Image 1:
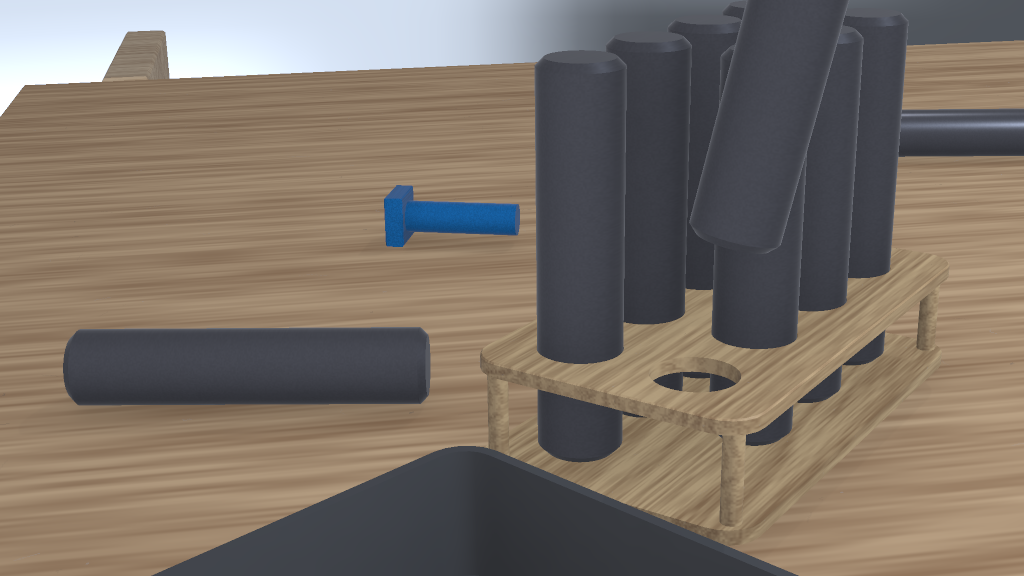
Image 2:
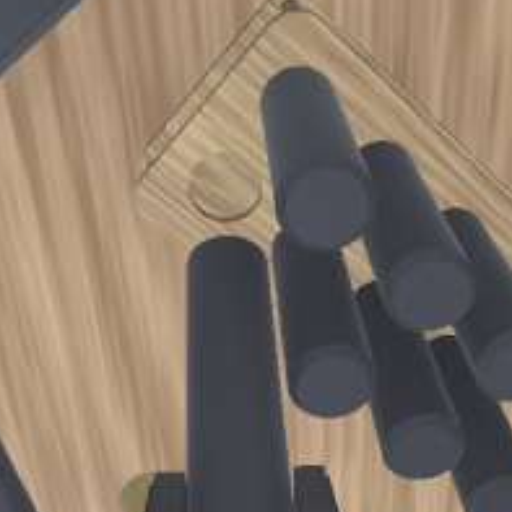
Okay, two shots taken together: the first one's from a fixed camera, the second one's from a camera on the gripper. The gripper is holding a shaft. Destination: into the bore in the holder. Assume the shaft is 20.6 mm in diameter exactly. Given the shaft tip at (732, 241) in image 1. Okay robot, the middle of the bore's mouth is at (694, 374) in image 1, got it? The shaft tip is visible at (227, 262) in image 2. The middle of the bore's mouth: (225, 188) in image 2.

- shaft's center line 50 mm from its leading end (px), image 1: (792, 17)
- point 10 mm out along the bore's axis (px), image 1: (696, 333)
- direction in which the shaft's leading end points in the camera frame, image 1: [-0.21, 0.94, 0.28]
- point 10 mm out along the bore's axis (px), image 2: (225, 202)
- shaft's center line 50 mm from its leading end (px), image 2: (235, 414)
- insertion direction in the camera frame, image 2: [-0.09, -0.53, 0.84]
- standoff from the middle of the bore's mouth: 31.3 mm
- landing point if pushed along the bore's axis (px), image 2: (226, 213)
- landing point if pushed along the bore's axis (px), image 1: (727, 372)
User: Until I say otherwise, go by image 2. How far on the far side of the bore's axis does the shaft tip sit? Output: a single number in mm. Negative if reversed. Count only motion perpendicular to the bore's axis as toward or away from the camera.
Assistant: 7.6
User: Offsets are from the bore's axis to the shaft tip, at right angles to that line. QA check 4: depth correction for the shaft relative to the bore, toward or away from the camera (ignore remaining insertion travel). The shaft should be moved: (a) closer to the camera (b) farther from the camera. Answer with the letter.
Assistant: a
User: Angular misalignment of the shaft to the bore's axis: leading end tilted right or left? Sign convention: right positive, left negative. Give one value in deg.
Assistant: -1
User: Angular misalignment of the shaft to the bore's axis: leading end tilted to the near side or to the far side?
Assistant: near side
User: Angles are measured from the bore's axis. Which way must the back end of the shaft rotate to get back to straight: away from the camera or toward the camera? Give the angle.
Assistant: Toward the camera, 13°
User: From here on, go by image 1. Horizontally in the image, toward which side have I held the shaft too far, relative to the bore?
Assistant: The right.
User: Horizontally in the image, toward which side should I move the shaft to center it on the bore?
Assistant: The left.
